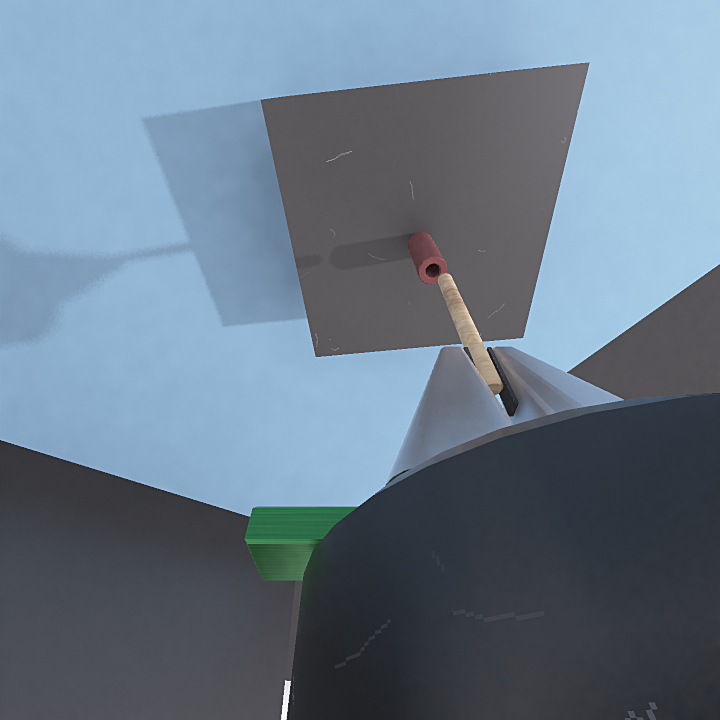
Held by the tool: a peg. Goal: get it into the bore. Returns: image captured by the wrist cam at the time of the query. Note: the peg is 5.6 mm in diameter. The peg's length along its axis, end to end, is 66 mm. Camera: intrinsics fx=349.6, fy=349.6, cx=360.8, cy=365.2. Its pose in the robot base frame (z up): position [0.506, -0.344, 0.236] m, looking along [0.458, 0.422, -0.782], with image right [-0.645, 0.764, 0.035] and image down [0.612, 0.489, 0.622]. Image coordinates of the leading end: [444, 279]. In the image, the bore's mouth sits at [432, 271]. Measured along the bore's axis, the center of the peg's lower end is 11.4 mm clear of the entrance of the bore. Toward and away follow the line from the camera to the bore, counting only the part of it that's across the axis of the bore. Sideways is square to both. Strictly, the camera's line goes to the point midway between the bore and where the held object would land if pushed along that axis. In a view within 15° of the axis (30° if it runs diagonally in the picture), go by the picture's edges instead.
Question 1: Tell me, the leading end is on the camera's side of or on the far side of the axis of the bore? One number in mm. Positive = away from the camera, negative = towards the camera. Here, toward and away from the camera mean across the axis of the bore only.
-0.1
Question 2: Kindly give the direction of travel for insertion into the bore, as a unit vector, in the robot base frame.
[0.00, 0.00, -1.00]
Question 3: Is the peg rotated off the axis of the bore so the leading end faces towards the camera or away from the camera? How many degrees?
Away, 1 deg
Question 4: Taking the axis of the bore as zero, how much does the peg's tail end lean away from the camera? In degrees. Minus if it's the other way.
-1
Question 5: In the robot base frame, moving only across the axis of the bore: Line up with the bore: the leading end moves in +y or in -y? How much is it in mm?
-y, 0.8 mm
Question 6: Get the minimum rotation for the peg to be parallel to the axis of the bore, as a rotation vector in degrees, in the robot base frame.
[-2, -1, 0]
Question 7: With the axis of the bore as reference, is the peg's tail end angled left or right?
Left
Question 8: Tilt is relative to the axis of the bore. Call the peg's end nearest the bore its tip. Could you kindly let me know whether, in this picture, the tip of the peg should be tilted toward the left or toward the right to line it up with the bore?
The tip should be tilted toward the left.
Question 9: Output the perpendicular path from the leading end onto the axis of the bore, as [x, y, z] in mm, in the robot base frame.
[2.6, -0.8, 0.0]
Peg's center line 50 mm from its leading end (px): [476, 353]
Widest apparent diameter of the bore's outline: 15 px
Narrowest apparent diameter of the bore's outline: 13 px
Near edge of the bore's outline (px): [429, 265]
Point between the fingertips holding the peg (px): [475, 353]
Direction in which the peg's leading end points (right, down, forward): [0.00, -0.62, 0.78]
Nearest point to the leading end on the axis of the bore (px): [438, 282]
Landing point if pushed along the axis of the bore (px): [438, 267]
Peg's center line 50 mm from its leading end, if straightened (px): [482, 353]
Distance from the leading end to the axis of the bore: 2.7 mm
